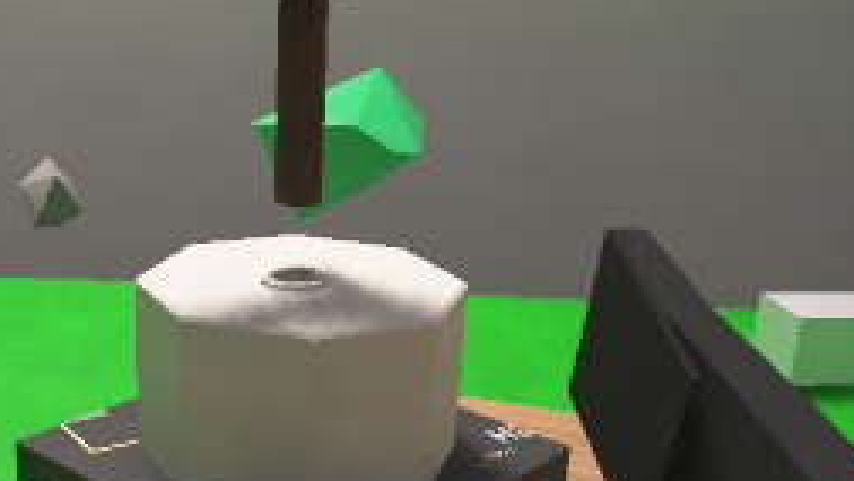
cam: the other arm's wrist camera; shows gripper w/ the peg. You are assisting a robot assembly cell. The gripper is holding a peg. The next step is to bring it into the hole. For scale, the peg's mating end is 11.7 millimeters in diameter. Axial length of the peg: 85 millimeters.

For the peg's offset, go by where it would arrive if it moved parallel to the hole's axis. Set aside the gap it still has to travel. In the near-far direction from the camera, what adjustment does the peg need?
Move it nearer the camera.
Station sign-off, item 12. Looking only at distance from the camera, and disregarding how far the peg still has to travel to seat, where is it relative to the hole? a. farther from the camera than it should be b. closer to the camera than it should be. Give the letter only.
a
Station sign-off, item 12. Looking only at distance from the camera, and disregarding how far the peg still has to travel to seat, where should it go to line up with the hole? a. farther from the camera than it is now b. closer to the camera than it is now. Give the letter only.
b
